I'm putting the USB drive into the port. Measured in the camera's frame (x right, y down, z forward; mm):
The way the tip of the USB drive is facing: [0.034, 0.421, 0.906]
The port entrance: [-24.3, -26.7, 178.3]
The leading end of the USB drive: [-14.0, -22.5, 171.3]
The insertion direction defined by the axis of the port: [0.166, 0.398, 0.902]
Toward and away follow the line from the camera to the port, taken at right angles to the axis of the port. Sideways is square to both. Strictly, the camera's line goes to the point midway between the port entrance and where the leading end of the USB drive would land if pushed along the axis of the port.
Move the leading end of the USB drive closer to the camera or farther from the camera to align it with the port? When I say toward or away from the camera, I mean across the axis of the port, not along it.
farther
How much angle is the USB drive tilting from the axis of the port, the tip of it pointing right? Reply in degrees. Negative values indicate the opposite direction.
-7
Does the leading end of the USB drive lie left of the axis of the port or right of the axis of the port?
right
